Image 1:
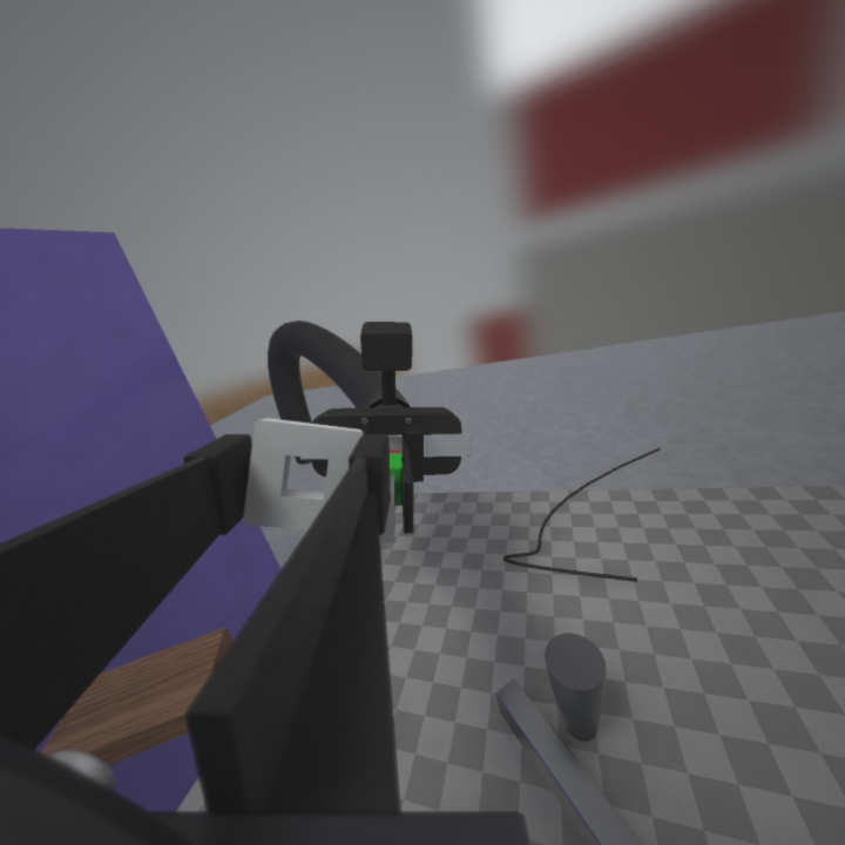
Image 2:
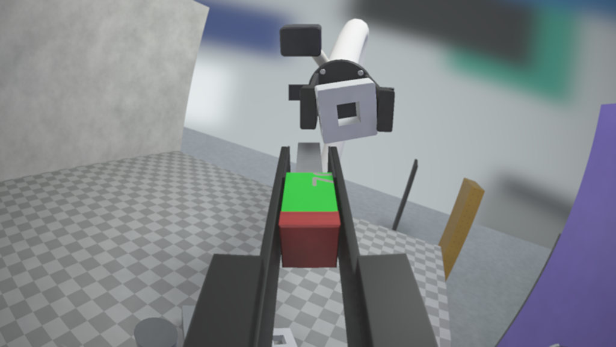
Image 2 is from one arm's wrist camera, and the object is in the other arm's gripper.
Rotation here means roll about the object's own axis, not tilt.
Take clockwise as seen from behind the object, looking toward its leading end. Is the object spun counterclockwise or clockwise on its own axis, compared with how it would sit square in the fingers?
clockwise
